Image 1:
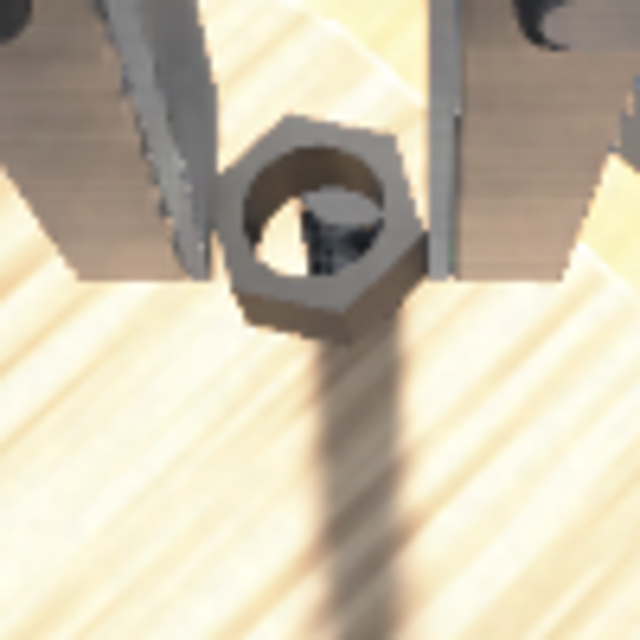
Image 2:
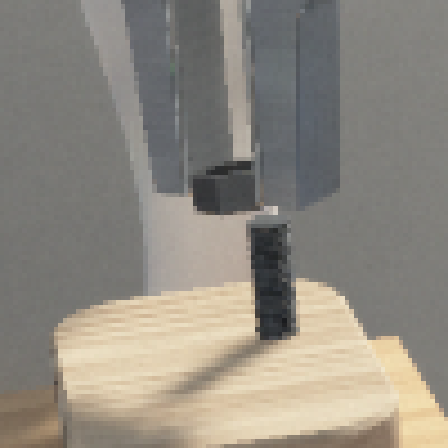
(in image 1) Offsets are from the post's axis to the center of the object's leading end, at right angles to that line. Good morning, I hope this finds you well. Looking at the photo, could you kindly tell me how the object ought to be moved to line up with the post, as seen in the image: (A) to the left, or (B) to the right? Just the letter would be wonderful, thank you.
B
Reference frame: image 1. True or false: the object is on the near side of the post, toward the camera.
True
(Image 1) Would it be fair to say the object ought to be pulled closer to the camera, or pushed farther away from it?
pushed
